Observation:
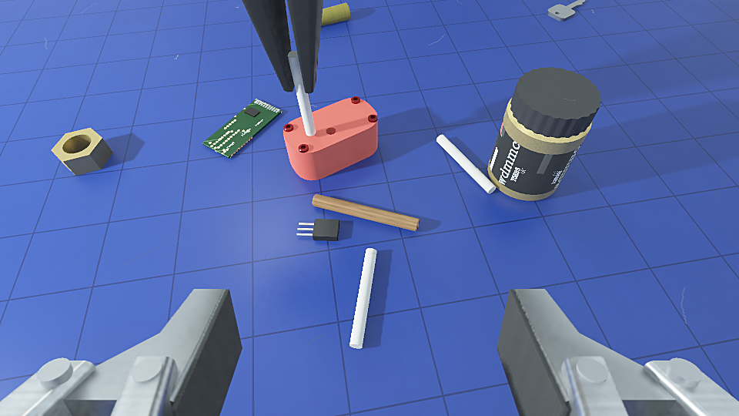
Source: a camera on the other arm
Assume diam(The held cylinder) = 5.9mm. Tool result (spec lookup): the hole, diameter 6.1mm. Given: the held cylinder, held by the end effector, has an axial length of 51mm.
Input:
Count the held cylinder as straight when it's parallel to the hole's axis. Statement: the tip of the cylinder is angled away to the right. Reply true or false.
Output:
true
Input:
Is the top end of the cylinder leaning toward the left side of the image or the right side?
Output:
Left side
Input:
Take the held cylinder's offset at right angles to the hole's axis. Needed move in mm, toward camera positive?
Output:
-2 mm
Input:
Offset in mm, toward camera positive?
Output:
2 mm
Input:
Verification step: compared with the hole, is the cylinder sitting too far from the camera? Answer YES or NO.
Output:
NO
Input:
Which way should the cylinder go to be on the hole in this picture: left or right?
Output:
right
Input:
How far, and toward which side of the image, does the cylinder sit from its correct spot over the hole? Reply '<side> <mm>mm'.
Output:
left 12mm
